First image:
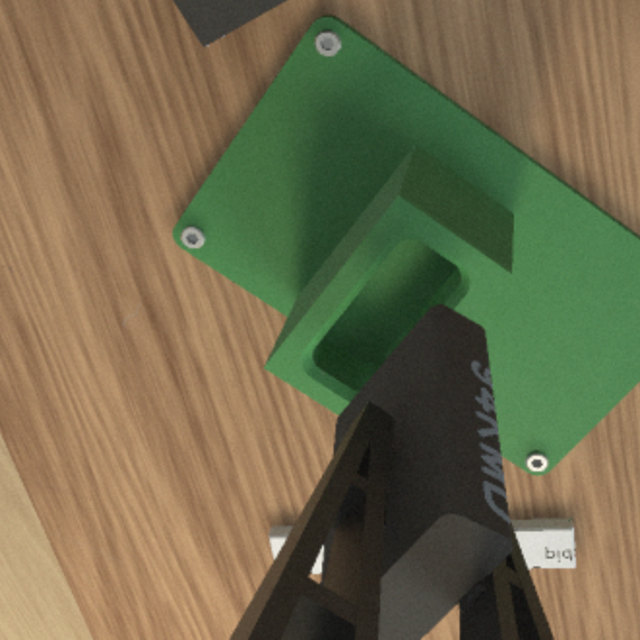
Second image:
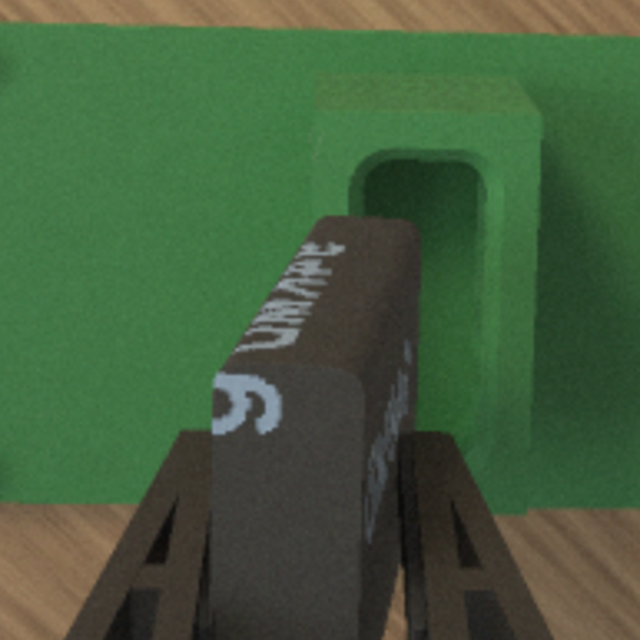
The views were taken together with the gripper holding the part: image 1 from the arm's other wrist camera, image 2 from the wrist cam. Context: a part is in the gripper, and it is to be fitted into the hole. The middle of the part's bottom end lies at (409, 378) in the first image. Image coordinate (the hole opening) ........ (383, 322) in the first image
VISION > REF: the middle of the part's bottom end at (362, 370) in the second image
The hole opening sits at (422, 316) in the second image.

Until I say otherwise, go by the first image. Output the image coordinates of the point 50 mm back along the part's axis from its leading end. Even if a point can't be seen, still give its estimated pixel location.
(410, 585)
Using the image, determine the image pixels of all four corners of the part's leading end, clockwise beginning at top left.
(436, 300), (490, 331), (384, 450), (331, 423)
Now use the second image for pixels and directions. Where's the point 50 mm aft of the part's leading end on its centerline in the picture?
(290, 559)
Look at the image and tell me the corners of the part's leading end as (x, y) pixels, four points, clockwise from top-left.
(311, 213), (422, 220), (413, 525), (304, 516)
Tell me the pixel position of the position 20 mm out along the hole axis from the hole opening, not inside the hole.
(432, 369)
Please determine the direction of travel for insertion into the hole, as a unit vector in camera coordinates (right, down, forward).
[-0.03, -0.10, 0.99]
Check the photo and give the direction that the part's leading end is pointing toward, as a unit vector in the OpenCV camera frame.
[0.12, -0.09, 0.99]
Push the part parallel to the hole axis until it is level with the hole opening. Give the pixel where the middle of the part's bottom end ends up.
(360, 328)
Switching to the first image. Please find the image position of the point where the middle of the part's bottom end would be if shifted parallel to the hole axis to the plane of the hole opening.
(417, 337)
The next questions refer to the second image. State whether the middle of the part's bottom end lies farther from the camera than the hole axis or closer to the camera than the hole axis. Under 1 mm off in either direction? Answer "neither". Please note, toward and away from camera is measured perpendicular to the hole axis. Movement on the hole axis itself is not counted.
neither
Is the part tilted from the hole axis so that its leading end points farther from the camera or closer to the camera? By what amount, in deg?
Farther, 1°
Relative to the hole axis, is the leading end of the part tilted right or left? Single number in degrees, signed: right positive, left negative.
9
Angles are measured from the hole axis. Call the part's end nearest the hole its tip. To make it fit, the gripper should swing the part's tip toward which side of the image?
Left
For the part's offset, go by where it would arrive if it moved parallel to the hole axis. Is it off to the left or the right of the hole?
left
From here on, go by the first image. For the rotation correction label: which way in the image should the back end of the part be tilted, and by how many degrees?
Left, 8°
